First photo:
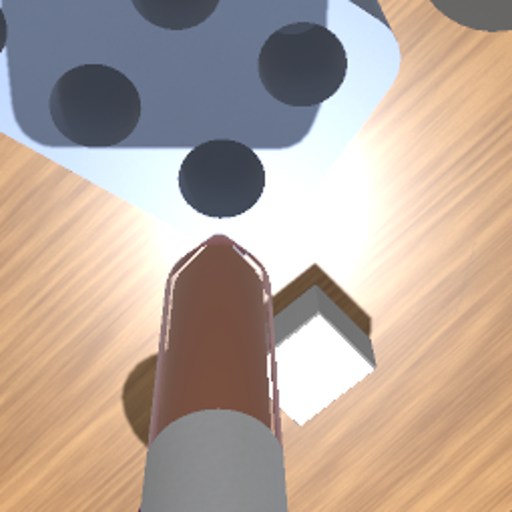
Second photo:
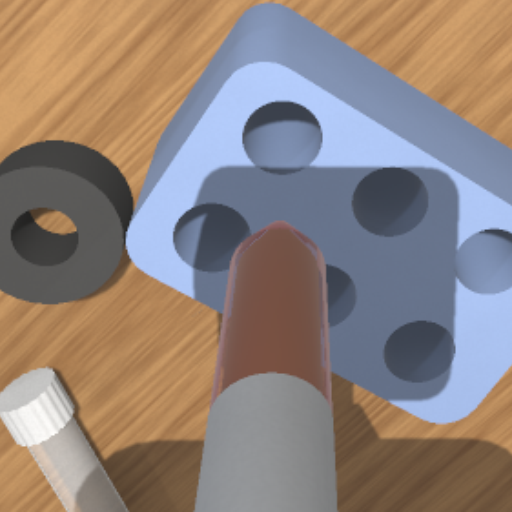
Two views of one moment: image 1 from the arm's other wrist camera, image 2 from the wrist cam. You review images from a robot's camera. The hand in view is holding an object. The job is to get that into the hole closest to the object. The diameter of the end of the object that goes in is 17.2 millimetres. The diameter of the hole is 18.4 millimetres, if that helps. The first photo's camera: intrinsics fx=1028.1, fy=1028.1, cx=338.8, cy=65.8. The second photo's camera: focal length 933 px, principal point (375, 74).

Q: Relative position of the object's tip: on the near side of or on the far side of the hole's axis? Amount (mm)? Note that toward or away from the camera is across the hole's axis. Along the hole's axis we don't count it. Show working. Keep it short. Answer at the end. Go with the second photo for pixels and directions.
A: The second photo: tip at (279, 230), hole at (282, 138)
The first photo: tip at (219, 244), hole at (221, 179)
Let g be the gap along the axis, d the offset away from the second photo's camera, and s the offset to the right in the second photo
s ≈ -0.1 mm
In the second photo it looks 17.9 mm out along the axis: 0.39 g + 0.92 d = 17.9
In the first photo it looks 11.5 mm out along the axis: 0.43 g - 0.9 d + 0.02 s = 11.5
Solving: g = 35.8 mm, d = 4.3 mm
Answer: 4.3 mm to the far side
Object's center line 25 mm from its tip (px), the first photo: (217, 324)
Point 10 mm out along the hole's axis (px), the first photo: (221, 200)
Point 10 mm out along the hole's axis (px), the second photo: (282, 155)
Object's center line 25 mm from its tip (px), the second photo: (276, 300)
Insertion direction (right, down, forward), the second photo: [-0.08, -0.32, 0.94]
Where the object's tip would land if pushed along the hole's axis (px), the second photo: (281, 155)
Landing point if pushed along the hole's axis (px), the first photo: (222, 160)
